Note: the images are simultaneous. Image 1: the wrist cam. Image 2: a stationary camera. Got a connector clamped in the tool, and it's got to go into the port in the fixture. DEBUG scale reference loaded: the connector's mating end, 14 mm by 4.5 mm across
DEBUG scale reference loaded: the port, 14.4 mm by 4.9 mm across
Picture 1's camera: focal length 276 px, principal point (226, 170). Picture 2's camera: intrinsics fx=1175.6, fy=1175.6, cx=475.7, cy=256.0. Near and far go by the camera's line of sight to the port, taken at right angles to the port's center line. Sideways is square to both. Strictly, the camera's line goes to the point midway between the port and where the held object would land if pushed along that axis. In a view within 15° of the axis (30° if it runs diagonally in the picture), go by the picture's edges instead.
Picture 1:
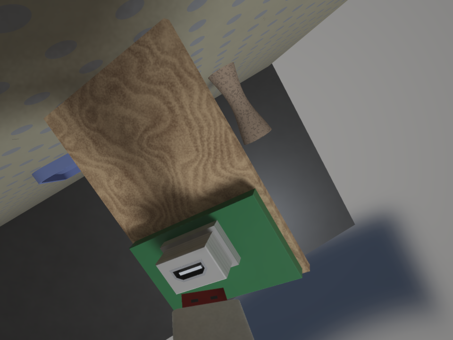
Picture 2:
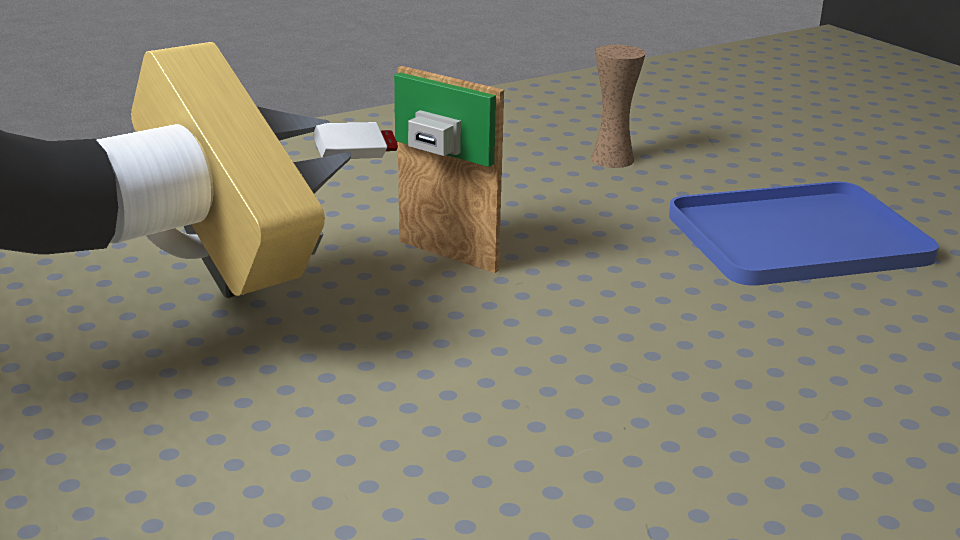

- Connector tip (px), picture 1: (202, 296)
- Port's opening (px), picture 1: (189, 271)
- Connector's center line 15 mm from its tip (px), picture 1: (210, 332)
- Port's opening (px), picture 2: (425, 138)
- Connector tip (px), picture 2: (393, 139)
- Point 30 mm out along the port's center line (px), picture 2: (393, 153)
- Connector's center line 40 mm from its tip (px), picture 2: (330, 141)
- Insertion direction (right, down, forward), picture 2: [0.57, -0.36, 0.74]
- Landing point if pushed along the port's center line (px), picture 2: (409, 132)
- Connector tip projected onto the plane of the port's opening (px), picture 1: (215, 266)

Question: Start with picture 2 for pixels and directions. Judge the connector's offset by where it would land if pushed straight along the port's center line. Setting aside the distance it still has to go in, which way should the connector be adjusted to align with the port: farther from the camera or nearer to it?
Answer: Nearer

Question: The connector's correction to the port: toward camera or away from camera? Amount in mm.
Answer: Toward camera, 9.3 mm.

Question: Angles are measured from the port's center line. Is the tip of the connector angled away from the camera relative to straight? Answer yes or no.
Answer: no

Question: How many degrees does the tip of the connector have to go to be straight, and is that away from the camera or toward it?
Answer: 19°, away from the camera

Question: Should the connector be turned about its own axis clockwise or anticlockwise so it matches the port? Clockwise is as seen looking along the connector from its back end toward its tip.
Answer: Anticlockwise

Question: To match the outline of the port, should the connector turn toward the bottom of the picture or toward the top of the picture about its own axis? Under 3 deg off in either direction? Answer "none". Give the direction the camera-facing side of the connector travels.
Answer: Up

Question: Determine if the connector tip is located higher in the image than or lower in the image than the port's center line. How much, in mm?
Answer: Higher, 7.3 mm

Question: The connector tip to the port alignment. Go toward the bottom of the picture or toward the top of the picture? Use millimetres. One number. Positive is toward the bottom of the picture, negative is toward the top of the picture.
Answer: 7.3

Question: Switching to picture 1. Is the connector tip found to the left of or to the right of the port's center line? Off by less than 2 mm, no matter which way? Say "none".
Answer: Right

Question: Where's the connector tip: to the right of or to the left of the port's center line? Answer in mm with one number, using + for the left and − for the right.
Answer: -8.1
